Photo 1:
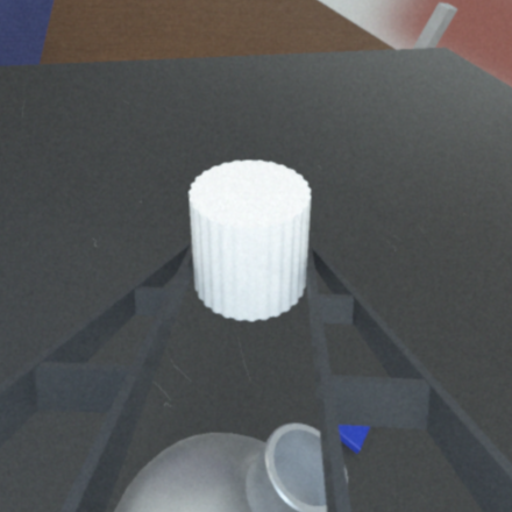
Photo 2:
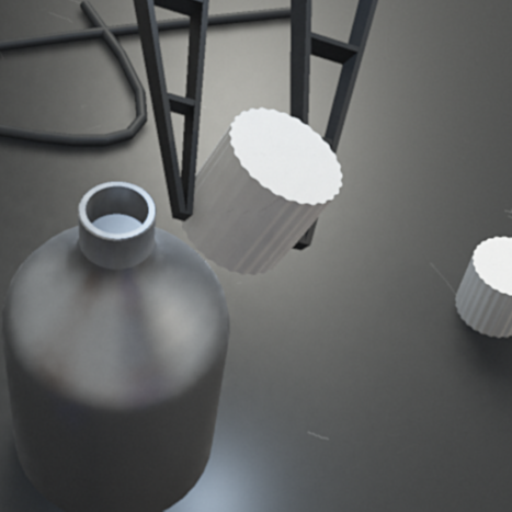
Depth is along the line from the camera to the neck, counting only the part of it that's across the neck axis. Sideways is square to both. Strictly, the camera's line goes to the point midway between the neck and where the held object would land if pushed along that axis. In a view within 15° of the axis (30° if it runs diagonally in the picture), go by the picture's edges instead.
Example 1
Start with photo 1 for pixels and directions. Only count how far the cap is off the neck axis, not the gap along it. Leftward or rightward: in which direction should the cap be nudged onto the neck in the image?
Rightward
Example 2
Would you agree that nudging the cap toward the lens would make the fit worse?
No
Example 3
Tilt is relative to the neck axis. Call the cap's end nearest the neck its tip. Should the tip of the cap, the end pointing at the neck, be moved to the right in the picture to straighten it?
No
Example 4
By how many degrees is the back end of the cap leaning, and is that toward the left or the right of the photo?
19.9°, toward the left.
